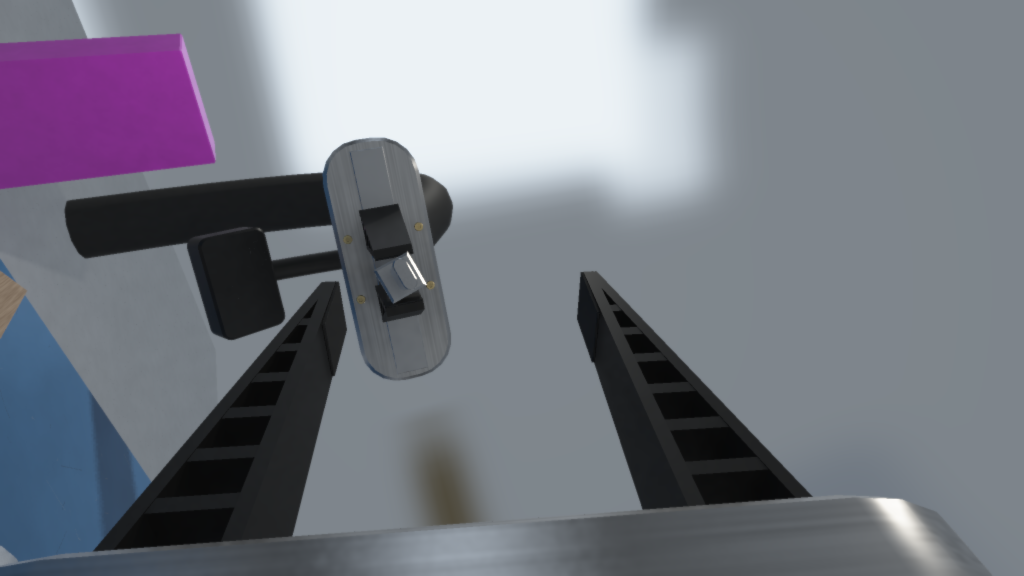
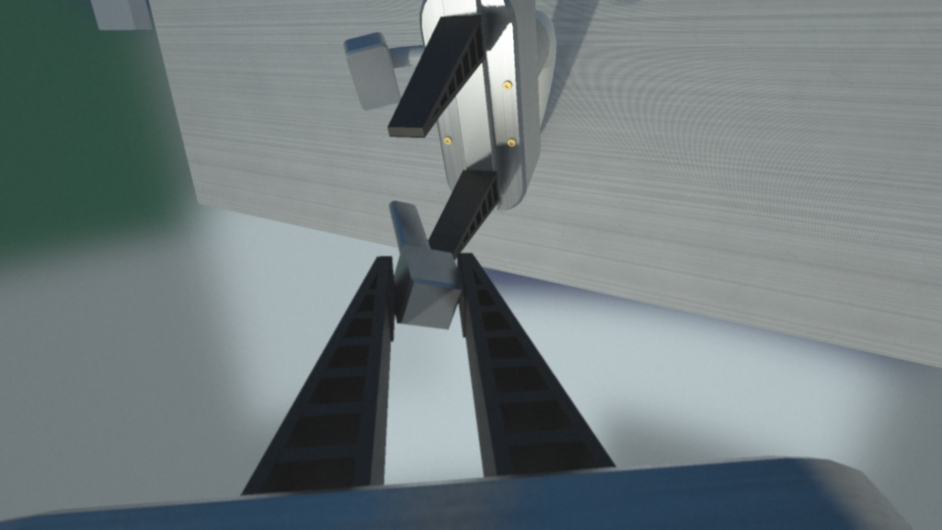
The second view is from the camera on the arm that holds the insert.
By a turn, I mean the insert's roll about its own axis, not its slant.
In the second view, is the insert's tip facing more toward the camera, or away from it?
Away
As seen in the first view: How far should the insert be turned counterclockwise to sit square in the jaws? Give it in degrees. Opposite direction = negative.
-18
